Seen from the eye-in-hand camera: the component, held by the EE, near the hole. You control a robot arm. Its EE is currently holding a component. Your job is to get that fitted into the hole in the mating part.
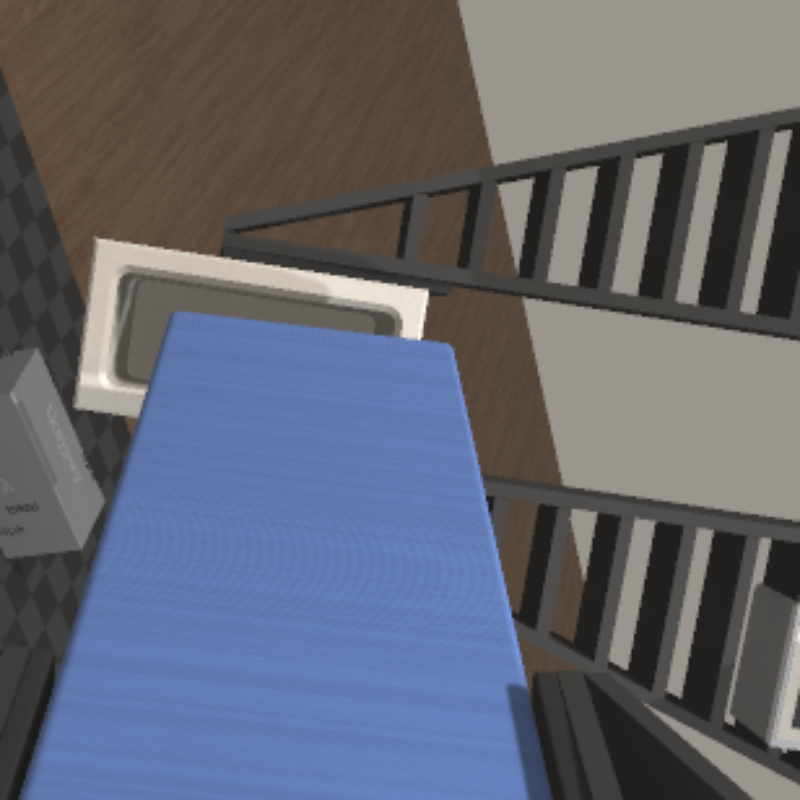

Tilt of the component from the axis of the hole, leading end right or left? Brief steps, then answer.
Leading end at [305, 378]
50 mm back along its center line: [298, 556]
If it were straight, that would be at [324, 395]
The difference has a component of 24.8 px left
At about 12.59 px/mm, that's 24.8 / 12.59 = 2.0 mm
Its rear end leans asin(2.0 / 50) = 2° that way, so its leading end points right
Answer: right

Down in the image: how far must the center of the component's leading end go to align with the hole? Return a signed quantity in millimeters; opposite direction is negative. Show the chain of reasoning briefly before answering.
Leading end at [305, 378], hole at [250, 349]
Gap along the axis ≈ 8.0 mm
Pushed straight in, it lands at [303, 376]
Its miss has a component of 27.2 px down in the image
Scale that way ≈ 9.27 px/mm
Offset = 27.2 / 9.27 = 2.9 mm
Answer: -2.9

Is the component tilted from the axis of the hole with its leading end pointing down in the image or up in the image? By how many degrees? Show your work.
Leading end at [305, 378]
50 mm back along its center line: [298, 556]
If it were straight, that would be at [324, 395]
The difference has a component of 162.8 px down in the image
At about 12.63 px/mm, that's 162.8 / 12.63 = 12.9 mm
Its rear end leans asin(12.9 / 50) = 15° that way, so its leading end points up in the image
Answer: up, 15°

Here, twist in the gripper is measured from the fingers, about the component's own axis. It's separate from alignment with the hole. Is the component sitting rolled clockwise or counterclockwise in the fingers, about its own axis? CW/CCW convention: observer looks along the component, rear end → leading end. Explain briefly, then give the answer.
Across its leading end, its midline runs from [171, 362] to [439, 394]
Square in the fingers, that would run from [171, 372] to [440, 384]
So it's rolled about 4° clockwise
Answer: clockwise

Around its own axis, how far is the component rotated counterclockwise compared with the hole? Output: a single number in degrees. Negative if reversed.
+2

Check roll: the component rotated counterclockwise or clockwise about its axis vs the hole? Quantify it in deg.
counterclockwise, 2°

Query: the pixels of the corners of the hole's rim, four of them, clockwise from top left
[119, 270], [397, 313], [379, 426], [103, 384]

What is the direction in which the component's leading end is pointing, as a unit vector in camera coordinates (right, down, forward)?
[0.02, -0.43, 0.90]

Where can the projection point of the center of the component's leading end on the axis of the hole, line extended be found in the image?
[250, 350]
